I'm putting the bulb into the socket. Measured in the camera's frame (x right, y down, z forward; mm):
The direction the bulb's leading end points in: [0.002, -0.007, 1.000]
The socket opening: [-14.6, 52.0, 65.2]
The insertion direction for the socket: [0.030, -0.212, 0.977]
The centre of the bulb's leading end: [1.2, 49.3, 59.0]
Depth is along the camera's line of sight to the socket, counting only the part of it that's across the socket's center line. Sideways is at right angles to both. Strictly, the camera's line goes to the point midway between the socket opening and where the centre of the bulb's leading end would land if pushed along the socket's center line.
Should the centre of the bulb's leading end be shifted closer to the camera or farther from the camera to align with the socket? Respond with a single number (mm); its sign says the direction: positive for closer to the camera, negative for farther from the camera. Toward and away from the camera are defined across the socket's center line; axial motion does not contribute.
-6.0
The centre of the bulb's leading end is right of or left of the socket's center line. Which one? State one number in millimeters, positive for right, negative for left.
15.3
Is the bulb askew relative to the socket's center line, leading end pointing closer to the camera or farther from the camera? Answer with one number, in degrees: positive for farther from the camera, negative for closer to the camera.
12
